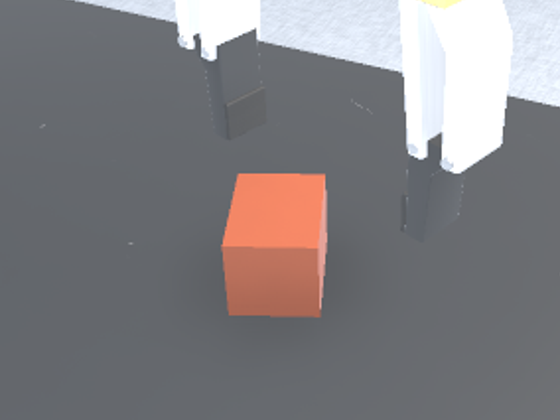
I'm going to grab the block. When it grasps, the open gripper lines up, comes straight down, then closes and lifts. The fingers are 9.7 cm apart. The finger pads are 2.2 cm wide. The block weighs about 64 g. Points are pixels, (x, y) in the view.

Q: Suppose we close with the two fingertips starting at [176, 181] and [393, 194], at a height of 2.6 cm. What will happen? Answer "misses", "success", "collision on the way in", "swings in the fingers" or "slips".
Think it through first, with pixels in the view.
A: Way in: clear.
The fingers overlap it by 1.0 cm from their tips.
Width at the pads: 3.7 cm
Once gripped, the pads press on it head-on.
Weight: about 64 g
Center of mass: [278, 243], 2.4 cm horizontally from the middle of where it's gripped
The pads can hold that.
Answer: success
